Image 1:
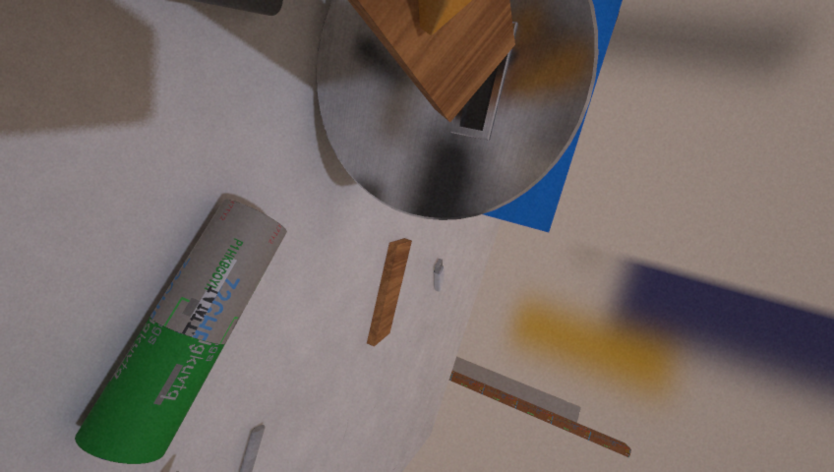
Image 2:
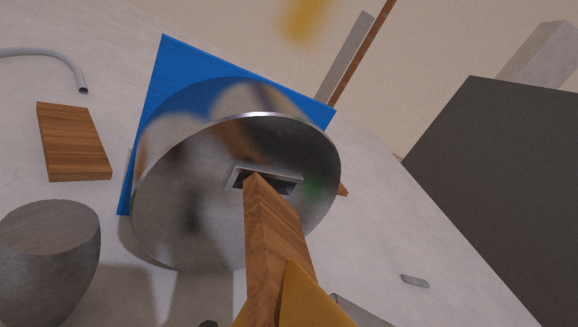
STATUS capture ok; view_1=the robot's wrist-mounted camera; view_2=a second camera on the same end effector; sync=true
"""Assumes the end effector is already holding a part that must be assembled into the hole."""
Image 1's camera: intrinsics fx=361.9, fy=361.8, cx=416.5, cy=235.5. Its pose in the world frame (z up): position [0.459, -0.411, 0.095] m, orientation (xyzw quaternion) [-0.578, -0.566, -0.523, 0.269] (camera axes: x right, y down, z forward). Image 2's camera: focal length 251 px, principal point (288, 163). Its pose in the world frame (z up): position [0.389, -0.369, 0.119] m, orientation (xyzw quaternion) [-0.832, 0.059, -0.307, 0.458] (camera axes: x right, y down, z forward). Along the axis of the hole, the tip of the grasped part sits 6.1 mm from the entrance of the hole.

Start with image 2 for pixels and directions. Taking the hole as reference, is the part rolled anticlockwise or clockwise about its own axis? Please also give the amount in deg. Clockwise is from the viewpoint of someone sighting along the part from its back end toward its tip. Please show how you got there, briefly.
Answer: Across its tip, its midline runs from (264, 200) to (277, 192)
Matched to the hole, that would run from (267, 202) to (274, 190)
So it's rolled about 27° clockwise
Answer: Clockwise, 27°

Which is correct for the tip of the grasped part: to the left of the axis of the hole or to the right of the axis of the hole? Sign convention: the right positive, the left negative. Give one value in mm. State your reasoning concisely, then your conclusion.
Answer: Tip at (271, 196), hole at (266, 185)
Gap along the axis ≈ 6.1 mm
Pushed straight in, it lands at (266, 187)
Its miss has a component of 1.0 px to the left
Scale that way ≈ 2.33 px/mm
Offset = 1.0 / 2.33 = 0.4 mm
Answer: -0.4

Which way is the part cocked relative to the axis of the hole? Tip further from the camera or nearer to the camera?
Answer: Further

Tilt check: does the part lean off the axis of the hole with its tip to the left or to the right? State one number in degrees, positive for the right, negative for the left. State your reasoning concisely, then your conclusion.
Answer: Tip at (271, 196)
30 mm back along its center line: (282, 256)
If it were straight, that would be at (301, 257)
The difference has a component of 15.9 px to the left
At about 3.14 px/mm, that's 15.9 / 3.14 = 5.1 mm
Its back end leans asin(5.1 / 30) = 10° that way, so its tip points to the right
Answer: 10

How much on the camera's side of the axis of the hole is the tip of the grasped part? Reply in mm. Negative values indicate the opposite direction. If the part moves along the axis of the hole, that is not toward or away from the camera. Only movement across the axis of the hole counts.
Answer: -1.1
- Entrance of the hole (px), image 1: (481, 80)
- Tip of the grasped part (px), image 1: (473, 78)
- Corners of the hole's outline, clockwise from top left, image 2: (239, 172), (297, 182), (289, 195), (231, 187)
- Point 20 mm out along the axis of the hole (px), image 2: (283, 219)
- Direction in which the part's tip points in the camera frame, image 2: [-0.18, -0.52, 0.84]
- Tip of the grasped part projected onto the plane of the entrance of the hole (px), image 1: (478, 81)

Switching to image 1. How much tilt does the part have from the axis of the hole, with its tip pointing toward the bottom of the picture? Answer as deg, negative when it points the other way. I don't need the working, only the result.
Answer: 13

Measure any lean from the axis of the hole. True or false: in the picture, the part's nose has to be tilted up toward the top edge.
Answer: True

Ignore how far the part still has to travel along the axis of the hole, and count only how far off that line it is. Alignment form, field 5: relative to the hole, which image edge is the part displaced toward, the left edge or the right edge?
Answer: Left edge

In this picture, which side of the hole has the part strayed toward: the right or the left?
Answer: It has strayed toward the left.
